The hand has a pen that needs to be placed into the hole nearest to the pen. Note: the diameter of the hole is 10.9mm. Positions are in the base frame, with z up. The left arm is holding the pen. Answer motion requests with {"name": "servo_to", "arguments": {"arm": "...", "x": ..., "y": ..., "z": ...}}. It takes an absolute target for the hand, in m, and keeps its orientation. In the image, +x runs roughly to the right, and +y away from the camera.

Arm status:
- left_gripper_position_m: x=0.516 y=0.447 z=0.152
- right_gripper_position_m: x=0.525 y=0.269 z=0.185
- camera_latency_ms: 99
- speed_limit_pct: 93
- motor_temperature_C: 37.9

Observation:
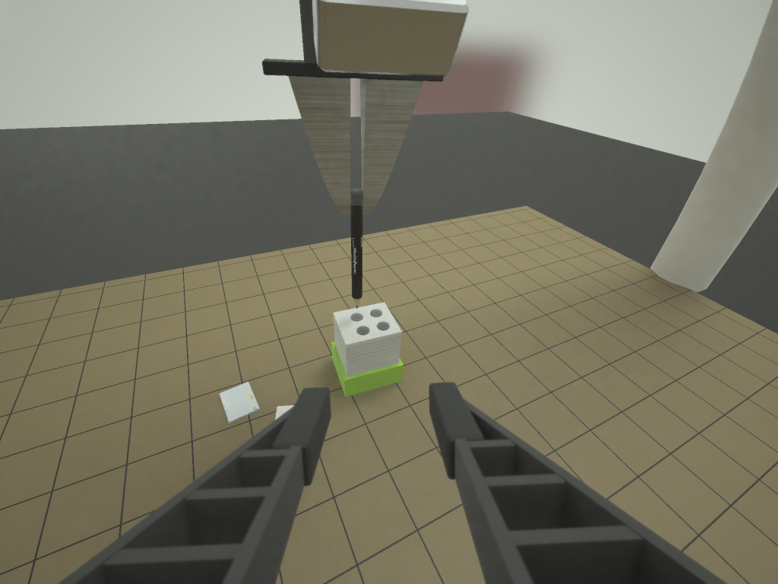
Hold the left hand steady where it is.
{"name": "servo_to", "arguments": {"arm": "left", "x": 0.516, "y": 0.447, "z": 0.152}}
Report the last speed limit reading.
93%
